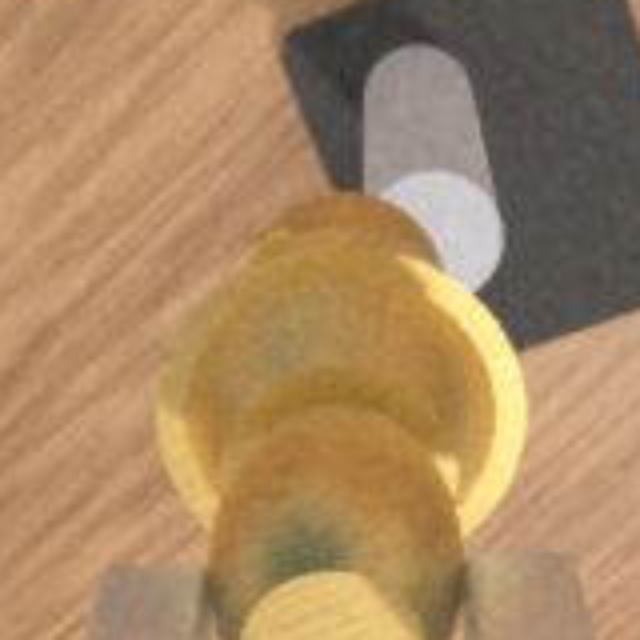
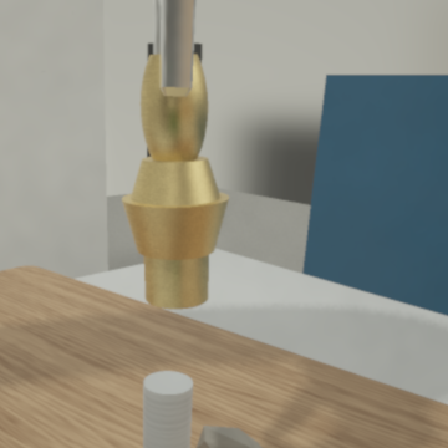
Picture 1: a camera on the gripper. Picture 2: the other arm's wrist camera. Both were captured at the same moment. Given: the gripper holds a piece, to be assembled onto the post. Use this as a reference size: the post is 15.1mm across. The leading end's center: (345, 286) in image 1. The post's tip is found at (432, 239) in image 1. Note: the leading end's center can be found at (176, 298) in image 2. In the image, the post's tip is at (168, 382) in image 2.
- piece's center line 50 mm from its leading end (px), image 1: (337, 532)
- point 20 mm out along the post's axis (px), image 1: (439, 299)
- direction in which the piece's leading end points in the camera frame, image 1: [0.01, -0.39, 0.92]
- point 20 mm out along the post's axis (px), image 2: (169, 321)
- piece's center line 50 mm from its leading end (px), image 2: (174, 123)
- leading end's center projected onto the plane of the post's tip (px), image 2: (174, 368)
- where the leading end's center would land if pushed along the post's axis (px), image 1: (347, 215)
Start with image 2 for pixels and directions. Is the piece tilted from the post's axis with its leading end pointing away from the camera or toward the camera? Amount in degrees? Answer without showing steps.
0°
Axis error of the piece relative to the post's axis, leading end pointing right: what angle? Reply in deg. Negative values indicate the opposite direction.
2
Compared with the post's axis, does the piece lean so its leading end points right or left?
right
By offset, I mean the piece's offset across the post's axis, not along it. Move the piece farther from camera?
No
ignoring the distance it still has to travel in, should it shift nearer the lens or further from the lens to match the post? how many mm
nearer the lens, 9.5 mm
